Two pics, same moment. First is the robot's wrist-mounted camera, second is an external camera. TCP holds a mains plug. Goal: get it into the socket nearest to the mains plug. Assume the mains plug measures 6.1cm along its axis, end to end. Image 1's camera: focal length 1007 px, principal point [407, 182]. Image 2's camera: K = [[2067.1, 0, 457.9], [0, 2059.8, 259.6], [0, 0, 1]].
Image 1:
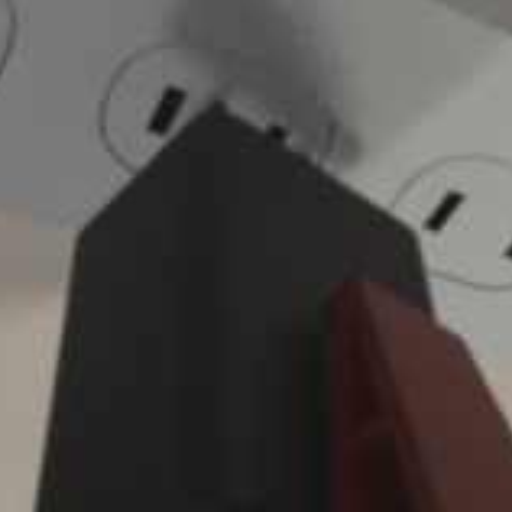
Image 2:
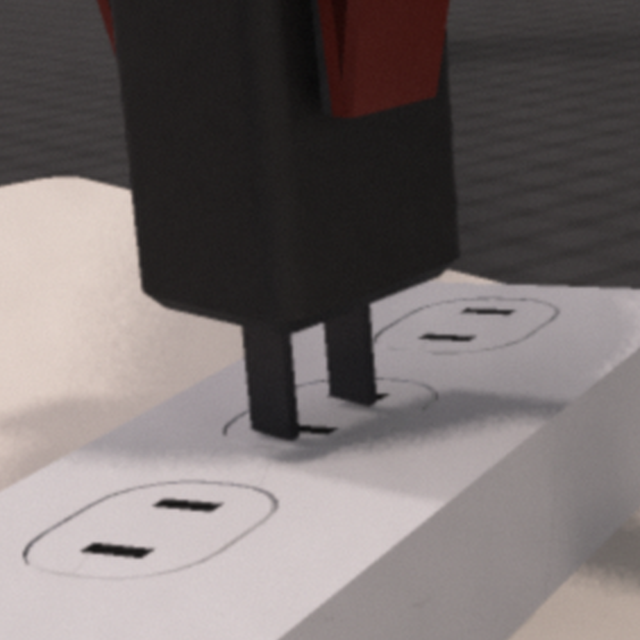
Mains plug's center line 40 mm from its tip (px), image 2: [286, 75]
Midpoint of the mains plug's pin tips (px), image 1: [248, 143]
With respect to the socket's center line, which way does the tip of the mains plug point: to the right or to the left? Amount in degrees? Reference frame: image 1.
Left, 3.0°
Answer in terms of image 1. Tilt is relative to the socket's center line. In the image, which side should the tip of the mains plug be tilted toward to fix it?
Right
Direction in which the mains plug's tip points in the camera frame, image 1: [-0.14, -0.64, 0.75]
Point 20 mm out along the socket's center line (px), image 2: [315, 244]
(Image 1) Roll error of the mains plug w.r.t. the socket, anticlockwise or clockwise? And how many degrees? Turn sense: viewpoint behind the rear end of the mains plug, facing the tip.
Clockwise, 15.6°
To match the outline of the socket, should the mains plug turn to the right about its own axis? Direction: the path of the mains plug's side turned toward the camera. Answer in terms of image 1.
No
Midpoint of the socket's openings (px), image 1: [218, 130]
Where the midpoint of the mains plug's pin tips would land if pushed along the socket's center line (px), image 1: [248, 141]
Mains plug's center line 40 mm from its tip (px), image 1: [259, 420]
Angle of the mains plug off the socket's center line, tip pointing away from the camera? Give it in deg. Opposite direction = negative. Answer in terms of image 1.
1.5
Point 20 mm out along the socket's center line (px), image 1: [208, 251]
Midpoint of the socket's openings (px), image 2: [331, 411]
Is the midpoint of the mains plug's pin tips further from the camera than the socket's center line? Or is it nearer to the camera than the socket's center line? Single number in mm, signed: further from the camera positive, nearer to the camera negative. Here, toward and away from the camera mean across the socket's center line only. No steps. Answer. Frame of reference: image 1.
1.3
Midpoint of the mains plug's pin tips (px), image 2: [315, 418]
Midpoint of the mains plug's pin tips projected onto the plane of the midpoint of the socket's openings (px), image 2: [315, 422]
